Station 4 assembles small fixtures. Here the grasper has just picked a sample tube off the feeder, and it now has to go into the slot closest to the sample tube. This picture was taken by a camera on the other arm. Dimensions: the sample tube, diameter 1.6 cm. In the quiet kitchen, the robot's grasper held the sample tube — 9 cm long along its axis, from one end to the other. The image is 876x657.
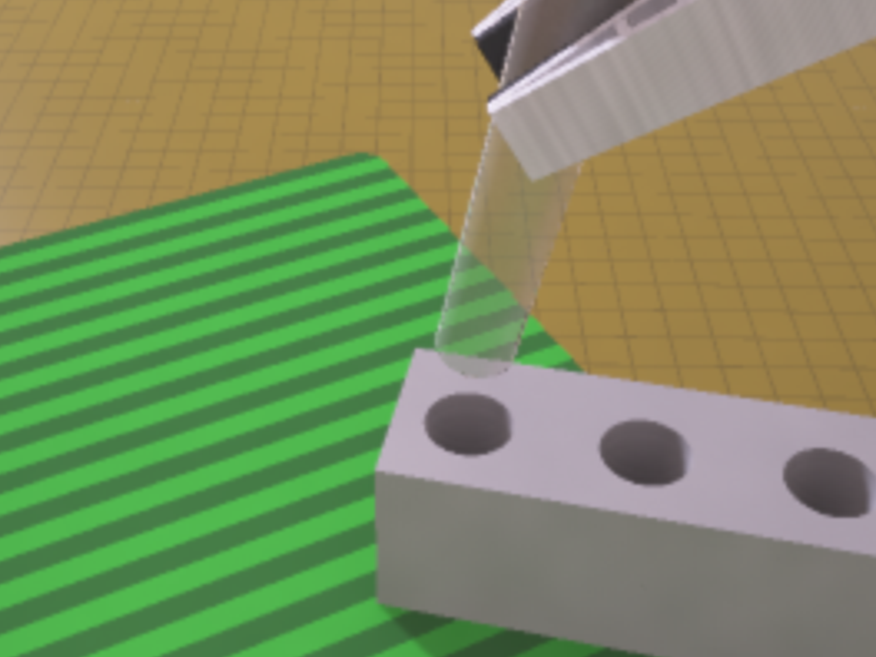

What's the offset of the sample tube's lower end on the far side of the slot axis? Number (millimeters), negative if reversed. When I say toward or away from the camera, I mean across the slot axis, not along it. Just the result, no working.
-3.3
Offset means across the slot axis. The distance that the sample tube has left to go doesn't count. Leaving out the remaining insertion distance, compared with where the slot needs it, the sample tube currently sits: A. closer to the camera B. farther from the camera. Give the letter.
A
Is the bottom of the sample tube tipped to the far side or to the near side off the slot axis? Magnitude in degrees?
far side, 5 deg
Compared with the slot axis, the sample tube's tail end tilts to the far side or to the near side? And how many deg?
near side, 5 deg
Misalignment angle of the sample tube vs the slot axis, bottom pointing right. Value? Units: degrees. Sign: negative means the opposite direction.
-9
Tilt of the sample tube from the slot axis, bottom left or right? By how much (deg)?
left, 9 deg
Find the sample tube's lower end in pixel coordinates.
(473, 351)
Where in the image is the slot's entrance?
(468, 423)
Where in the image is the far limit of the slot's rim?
(471, 392)
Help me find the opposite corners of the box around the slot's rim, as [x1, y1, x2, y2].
[423, 392, 514, 455]
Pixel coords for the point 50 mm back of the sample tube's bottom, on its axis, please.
(541, 126)
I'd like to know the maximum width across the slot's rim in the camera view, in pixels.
91 px
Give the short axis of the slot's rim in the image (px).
63 px
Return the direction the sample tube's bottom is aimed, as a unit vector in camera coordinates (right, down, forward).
[-0.14, 0.55, 0.83]
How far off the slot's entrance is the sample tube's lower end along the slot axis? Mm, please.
22.9 mm
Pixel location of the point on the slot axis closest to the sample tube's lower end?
(476, 340)
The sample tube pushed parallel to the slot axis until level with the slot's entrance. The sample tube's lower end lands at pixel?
(466, 433)
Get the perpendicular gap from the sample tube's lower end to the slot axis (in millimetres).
3.3 mm
